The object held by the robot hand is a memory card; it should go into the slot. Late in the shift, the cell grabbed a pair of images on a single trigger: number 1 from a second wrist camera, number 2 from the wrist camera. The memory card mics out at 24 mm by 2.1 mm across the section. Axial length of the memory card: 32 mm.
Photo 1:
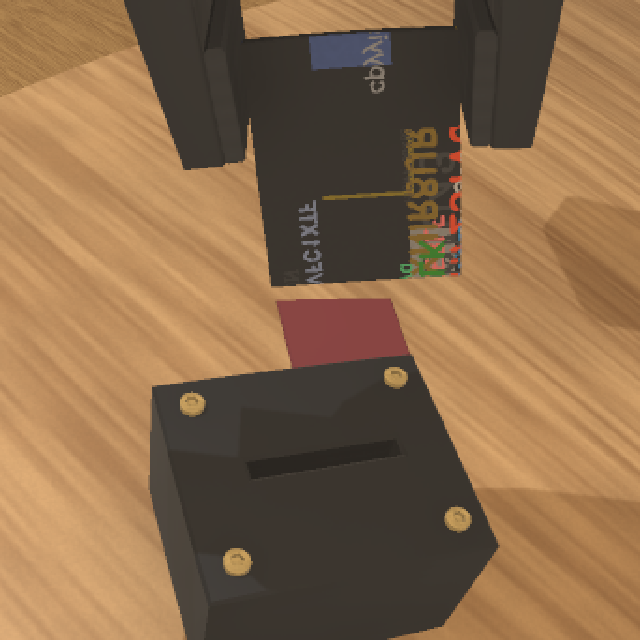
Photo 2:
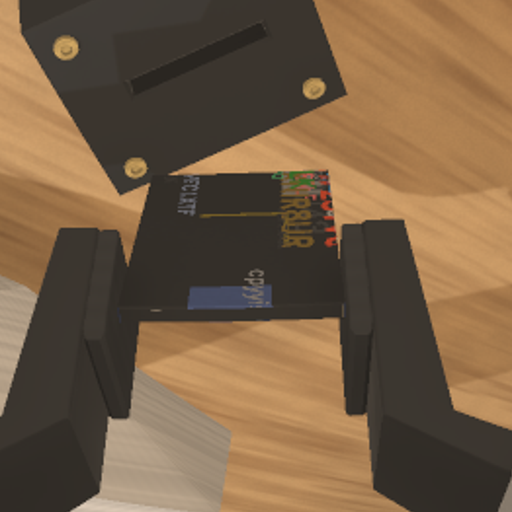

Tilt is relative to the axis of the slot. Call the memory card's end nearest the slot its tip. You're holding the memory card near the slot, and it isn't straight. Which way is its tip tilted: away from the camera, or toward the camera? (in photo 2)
away
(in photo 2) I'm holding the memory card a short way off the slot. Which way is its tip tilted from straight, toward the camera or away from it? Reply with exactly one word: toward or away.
away
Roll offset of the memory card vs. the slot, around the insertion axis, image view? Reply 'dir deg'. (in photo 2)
cw 18
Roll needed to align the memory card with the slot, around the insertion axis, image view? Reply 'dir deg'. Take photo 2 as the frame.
ccw 18
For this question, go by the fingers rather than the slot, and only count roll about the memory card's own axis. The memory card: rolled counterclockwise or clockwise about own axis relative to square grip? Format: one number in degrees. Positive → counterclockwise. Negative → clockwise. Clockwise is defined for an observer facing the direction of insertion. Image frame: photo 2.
0
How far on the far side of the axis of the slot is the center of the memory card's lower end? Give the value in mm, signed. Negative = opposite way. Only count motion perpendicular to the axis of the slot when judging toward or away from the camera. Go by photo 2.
-3.3
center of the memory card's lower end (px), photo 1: (365, 277)
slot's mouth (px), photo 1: (326, 456)
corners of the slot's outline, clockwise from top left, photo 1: (246, 459), (396, 436), (403, 452), (251, 477)
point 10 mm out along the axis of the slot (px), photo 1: (338, 417)
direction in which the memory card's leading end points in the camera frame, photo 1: [0.05, 0.72, 0.69]
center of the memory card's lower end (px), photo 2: (240, 179)
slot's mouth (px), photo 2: (198, 60)
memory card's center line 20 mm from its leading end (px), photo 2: (234, 255)
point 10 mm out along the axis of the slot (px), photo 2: (211, 93)
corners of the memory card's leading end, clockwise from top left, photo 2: (152, 174), (328, 169), (328, 182), (153, 188)
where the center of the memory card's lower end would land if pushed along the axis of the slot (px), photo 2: (188, 47)
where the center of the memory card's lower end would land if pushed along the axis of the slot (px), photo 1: (317, 439)
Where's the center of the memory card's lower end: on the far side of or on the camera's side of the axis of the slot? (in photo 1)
far side
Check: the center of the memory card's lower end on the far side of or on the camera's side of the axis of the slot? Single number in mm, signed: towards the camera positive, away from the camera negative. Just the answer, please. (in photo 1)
-2.6
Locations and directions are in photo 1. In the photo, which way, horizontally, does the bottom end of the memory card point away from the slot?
Right
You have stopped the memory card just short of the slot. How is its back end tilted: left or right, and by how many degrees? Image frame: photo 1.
Left, 18°
